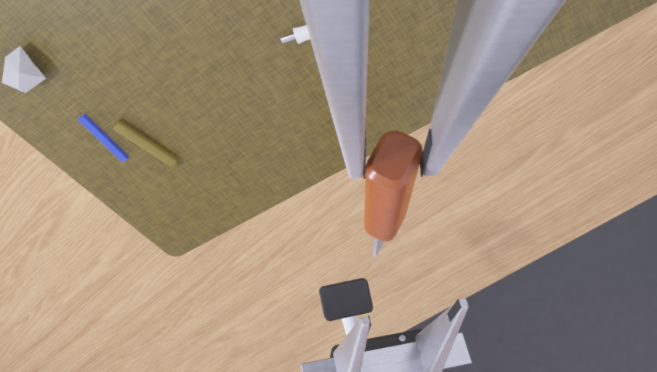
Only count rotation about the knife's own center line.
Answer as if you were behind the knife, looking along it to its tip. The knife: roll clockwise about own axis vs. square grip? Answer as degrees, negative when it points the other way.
30

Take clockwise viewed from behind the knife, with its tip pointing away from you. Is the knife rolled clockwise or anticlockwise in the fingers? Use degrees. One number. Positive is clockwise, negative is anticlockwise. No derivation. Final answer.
30

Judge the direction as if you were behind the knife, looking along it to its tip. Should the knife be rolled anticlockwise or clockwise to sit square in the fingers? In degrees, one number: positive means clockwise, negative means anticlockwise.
-30

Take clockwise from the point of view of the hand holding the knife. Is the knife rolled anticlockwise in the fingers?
no
